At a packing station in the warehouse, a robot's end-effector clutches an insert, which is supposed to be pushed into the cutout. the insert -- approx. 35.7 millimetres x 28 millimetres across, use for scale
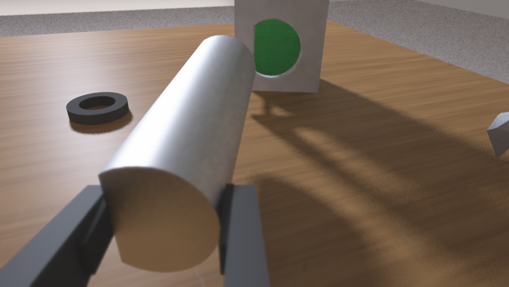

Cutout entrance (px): [271, 50]
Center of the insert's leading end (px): [223, 68]
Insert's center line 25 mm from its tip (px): [215, 84]
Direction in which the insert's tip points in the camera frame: [0.08, -0.50, 0.86]
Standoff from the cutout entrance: 4.47 cm
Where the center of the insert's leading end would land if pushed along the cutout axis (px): [230, 46]
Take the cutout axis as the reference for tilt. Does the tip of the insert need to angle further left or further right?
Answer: Further left
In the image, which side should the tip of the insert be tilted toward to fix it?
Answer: Left
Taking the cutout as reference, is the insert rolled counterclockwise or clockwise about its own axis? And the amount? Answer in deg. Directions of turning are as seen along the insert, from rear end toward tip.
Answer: 1° counterclockwise
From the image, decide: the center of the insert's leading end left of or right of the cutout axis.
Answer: Left
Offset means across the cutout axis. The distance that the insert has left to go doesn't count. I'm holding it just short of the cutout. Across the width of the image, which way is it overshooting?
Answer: To the left.
